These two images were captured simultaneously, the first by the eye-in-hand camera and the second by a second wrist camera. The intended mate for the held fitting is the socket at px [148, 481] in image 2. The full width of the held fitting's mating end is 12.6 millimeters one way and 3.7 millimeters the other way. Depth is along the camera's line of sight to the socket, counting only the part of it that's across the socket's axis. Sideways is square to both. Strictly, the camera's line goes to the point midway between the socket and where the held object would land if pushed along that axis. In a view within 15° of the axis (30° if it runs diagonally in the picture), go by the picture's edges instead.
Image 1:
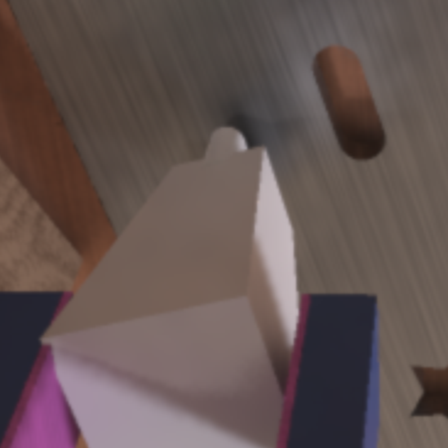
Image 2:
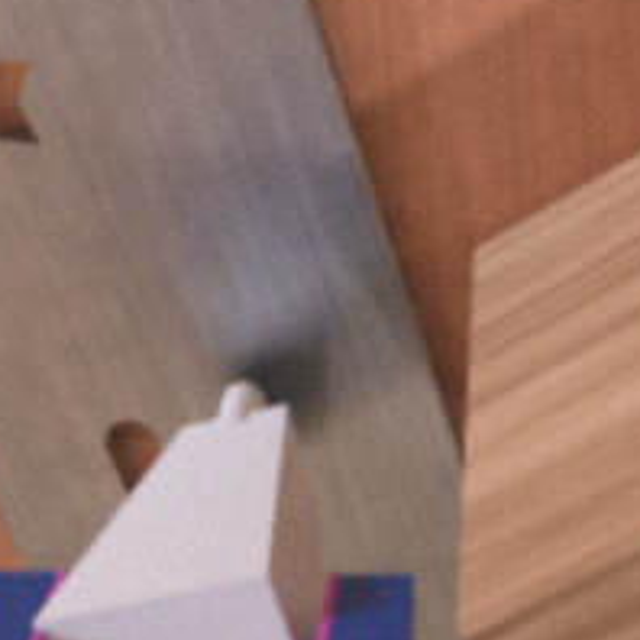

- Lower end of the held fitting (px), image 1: (239, 174)
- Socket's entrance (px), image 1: (349, 104)
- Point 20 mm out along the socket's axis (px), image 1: (337, 182)
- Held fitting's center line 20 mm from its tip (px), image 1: (217, 258)
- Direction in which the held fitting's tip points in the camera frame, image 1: [-0.01, -0.56, 0.83]
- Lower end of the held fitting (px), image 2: (258, 437)
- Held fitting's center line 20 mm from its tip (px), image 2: (233, 533)
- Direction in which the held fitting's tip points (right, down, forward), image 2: [-0.01, -0.56, 0.83]
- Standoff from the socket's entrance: 4.0 mm
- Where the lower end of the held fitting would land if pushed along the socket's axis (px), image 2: (263, 420)
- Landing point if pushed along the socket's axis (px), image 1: (244, 159)
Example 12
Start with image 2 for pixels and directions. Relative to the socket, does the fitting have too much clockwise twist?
Yes.
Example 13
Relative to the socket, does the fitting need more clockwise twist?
No.
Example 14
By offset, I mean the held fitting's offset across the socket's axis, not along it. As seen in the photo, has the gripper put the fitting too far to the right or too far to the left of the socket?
It has put it too far to the right.
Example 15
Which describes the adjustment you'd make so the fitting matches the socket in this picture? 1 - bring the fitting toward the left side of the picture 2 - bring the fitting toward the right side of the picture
1
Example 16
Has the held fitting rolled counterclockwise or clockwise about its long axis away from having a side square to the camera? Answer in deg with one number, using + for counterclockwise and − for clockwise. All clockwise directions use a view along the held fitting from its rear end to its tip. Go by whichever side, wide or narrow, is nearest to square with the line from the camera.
30.9
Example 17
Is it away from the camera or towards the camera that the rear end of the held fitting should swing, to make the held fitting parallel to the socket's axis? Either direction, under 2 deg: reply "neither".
neither
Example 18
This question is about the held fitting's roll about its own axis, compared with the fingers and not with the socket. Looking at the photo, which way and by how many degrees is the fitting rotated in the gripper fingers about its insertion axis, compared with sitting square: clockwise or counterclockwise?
counterclockwise, 13.9°
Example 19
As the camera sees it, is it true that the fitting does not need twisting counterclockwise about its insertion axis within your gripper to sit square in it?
Yes
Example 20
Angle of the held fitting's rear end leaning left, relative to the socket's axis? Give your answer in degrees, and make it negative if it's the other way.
0.0
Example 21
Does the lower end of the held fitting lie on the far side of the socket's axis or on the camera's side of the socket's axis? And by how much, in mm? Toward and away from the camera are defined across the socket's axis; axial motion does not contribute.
10.8 mm to the camera's side
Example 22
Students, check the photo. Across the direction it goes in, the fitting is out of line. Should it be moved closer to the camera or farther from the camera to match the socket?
Farther
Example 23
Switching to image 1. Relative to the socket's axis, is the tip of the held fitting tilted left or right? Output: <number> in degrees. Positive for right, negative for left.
-0.1
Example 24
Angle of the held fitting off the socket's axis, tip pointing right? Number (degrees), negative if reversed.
-0.1
